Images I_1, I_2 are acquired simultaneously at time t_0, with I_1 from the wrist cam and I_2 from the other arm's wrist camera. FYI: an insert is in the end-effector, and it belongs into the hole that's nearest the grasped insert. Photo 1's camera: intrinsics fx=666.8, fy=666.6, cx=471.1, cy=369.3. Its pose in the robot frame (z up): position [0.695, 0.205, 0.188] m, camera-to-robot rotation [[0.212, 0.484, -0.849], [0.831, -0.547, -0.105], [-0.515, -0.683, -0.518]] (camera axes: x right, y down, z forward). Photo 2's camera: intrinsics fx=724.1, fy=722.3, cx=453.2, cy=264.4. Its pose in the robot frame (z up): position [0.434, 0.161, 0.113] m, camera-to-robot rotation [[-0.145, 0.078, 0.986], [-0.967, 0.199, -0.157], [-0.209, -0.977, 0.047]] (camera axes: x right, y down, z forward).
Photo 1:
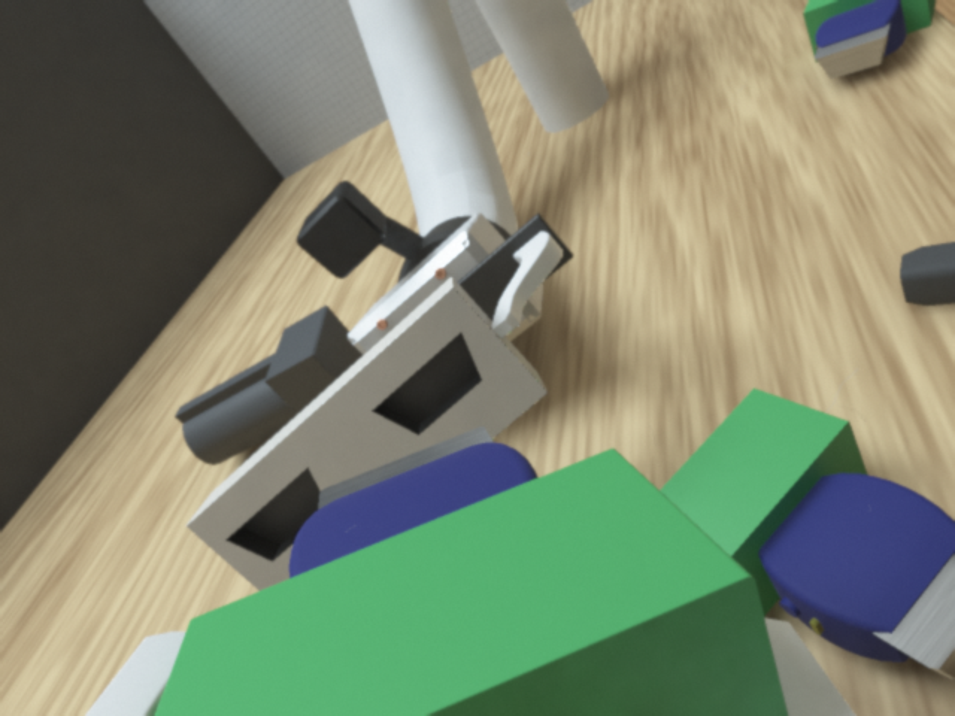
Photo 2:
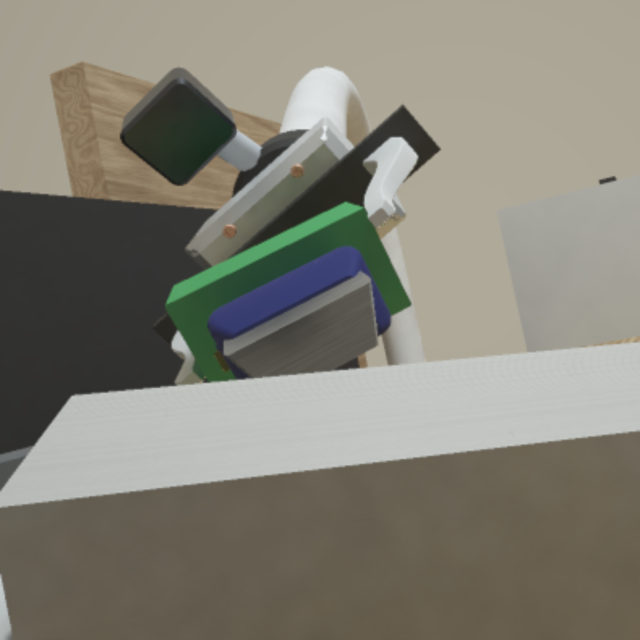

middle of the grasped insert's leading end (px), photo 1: (414, 486)
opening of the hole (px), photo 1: (433, 390)
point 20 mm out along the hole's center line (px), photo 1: (432, 411)
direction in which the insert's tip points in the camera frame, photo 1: [-0.18, -0.24, 0.95]
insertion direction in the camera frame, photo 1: [-0.04, -0.25, 0.97]
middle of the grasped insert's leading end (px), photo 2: (314, 345)
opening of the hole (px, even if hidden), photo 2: (295, 508)
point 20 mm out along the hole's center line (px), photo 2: (296, 437)
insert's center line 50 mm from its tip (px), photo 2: (293, 302)
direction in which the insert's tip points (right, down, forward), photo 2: [0.30, 0.13, -0.95]
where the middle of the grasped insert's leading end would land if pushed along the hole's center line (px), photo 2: (323, 503)
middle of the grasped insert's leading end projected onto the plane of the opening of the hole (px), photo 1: (423, 397)
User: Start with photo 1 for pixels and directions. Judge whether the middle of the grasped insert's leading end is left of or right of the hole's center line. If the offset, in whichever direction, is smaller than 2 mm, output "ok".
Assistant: left
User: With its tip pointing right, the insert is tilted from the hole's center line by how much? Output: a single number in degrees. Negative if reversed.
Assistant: -8
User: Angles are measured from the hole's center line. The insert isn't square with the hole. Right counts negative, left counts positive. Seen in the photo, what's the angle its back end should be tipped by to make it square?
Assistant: 8°
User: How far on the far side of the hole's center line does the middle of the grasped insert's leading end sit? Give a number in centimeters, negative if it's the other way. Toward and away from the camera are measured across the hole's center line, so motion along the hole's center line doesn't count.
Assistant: +0.25
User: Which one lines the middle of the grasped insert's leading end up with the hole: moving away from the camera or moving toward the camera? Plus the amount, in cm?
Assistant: toward, 0.25 cm
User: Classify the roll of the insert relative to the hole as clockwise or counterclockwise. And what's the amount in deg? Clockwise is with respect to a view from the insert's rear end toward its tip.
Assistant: clockwise, 22 degrees
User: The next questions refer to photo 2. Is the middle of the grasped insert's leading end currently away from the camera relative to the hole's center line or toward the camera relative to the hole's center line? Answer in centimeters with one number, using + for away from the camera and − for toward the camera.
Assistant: -0.04
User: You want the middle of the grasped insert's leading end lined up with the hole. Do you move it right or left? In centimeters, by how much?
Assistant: left, 0.36 cm
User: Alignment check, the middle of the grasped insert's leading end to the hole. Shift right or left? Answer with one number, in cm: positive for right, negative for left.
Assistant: -0.36
